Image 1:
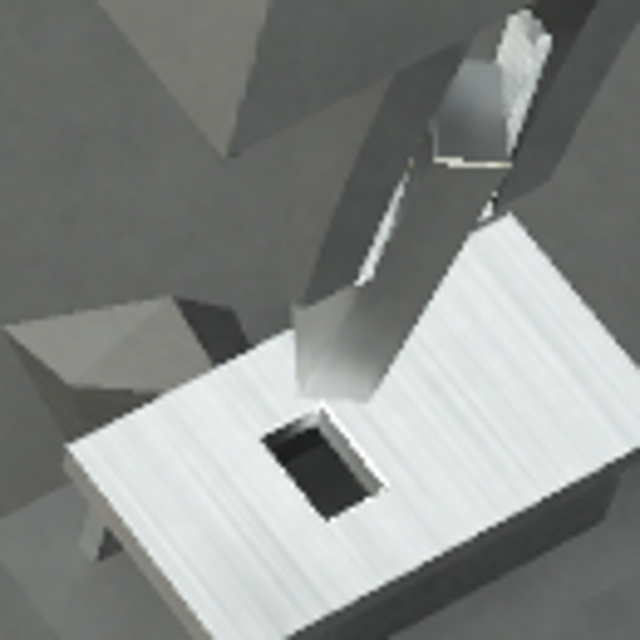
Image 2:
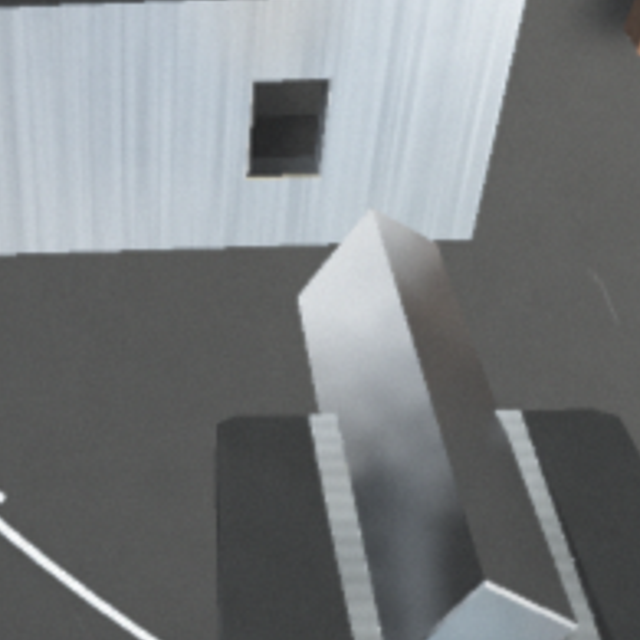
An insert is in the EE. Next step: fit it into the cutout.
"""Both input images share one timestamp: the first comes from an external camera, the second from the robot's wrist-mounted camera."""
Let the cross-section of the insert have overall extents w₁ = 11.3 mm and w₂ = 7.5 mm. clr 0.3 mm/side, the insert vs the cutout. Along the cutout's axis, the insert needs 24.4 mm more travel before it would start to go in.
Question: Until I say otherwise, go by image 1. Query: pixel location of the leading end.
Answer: [329, 352]
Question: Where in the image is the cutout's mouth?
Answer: [323, 461]
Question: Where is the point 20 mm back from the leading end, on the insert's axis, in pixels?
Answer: [384, 257]
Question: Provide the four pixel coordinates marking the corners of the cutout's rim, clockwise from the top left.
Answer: [259, 436], [321, 403], [387, 486], [325, 520]
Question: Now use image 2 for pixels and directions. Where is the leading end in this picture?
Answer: [365, 269]
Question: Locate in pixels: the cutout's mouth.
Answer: [287, 131]
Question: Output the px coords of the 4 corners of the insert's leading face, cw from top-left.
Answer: [370, 205], [436, 241], [360, 329], [297, 296]
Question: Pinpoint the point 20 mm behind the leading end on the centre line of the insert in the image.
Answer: [400, 395]
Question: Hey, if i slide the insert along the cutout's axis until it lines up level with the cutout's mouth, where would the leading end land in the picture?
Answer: [327, 130]
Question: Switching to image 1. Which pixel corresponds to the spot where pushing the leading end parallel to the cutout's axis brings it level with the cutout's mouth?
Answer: [289, 478]
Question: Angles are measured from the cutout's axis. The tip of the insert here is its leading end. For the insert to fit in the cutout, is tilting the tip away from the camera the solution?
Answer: No
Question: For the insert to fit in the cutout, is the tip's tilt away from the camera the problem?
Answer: Yes
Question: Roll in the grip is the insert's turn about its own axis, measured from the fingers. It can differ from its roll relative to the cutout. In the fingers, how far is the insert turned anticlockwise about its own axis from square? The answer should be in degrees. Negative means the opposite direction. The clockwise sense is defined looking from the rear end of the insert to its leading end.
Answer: -31
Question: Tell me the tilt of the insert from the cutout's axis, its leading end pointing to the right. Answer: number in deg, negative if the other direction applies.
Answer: -7
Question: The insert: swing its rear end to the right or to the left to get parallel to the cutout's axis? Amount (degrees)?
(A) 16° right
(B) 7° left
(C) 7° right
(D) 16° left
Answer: B
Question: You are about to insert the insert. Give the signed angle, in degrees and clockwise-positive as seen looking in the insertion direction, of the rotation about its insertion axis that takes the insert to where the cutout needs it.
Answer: -31°
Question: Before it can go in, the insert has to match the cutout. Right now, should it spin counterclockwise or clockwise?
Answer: counterclockwise
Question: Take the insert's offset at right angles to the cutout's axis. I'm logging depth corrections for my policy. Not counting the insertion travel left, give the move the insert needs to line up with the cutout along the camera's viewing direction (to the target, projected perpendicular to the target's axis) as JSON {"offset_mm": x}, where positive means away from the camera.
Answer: {"offset_mm": 3}
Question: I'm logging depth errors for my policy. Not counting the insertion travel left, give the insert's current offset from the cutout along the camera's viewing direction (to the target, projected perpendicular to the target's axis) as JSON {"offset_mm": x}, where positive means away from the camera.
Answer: {"offset_mm": -3}
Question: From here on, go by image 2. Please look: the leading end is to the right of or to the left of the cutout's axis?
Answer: right
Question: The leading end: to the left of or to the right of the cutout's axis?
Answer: right
